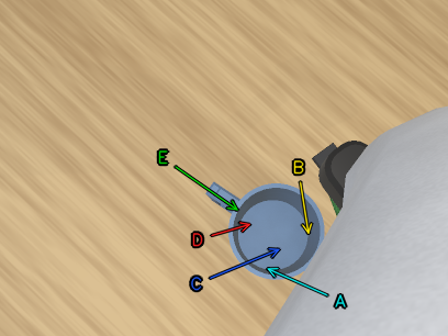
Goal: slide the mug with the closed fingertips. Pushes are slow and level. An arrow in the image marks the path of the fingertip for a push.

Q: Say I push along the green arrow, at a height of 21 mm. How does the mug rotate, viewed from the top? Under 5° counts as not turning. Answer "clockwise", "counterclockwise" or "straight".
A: straight
